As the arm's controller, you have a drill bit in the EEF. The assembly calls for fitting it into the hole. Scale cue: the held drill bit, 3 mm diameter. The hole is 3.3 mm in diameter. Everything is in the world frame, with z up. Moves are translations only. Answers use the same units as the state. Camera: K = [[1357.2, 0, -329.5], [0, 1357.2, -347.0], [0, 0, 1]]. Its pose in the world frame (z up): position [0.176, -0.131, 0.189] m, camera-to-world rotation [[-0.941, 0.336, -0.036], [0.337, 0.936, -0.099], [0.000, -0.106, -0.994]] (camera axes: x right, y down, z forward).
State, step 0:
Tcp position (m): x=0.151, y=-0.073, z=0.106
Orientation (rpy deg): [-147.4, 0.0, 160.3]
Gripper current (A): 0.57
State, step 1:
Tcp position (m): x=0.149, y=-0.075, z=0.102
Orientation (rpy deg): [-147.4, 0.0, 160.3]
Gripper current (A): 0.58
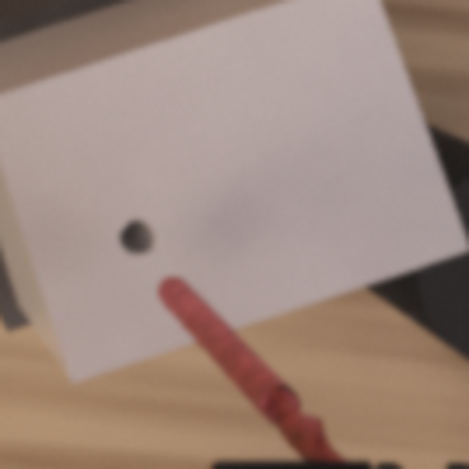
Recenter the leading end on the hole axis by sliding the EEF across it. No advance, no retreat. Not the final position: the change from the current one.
x=-0.001, y=-0.002, z=0.000
